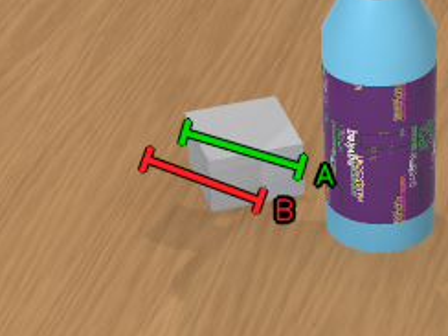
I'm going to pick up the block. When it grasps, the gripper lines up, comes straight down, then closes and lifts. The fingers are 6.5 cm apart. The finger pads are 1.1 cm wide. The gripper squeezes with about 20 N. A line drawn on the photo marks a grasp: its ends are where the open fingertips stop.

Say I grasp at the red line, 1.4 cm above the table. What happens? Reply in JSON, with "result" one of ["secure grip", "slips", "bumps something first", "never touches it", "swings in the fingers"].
{"result": "slips"}
